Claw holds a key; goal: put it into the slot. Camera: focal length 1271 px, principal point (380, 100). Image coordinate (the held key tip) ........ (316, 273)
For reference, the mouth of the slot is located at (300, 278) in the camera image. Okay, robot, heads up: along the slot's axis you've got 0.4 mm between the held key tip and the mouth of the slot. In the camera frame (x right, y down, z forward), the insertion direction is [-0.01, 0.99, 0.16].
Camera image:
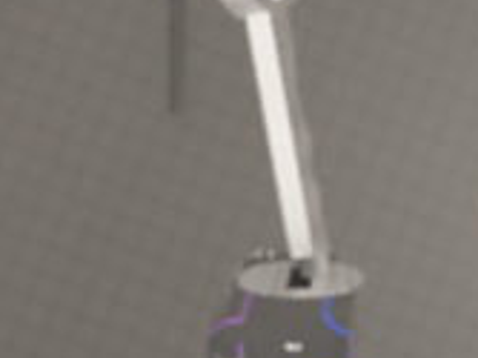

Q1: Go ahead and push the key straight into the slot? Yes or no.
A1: No. Swing the key's back end 10° to the right, pivoting on its tip. Roll it 10° anticlockwise, as seen from its back end. Shift the key 2 mm to the left and 1 mm nearer to the camera. Then guide it straight in.
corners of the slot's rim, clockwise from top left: (290, 267), (315, 267), (311, 289), (285, 289)
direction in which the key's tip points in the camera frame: [0.17, 0.98, 0.14]
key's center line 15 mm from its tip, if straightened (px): (316, 137)
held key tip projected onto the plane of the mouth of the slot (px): (316, 276)
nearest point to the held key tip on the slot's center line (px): (300, 274)
